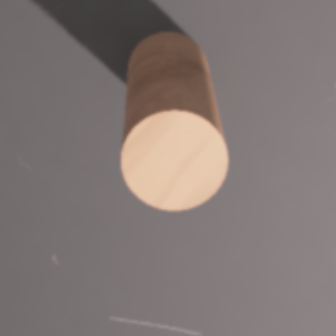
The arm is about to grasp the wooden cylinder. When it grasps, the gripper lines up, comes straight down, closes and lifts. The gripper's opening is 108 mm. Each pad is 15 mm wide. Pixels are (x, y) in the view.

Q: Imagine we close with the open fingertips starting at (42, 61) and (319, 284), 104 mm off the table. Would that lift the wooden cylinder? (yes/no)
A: no
